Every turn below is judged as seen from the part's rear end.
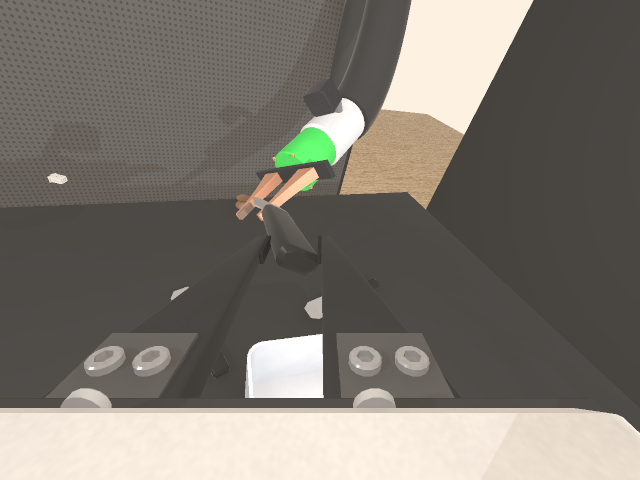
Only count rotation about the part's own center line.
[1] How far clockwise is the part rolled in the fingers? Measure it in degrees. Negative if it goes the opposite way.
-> 28
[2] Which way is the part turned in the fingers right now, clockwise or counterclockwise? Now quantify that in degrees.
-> clockwise, 28 degrees
